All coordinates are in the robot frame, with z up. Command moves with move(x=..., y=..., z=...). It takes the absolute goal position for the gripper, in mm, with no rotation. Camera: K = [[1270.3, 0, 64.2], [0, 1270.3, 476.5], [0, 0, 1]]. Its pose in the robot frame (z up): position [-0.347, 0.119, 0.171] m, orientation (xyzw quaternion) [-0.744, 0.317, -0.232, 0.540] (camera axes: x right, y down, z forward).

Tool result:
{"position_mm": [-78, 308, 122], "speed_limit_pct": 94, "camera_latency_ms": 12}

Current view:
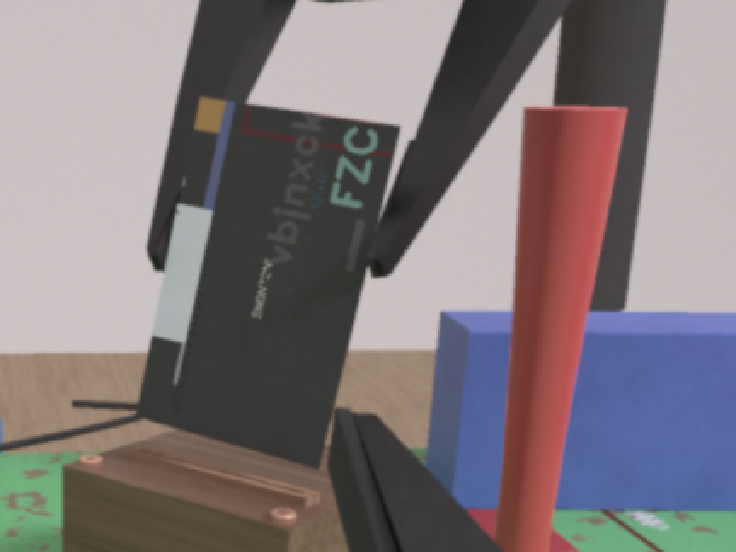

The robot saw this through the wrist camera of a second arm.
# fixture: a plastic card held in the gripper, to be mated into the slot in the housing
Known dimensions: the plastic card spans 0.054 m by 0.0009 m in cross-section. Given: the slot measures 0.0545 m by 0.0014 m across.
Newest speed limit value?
94%
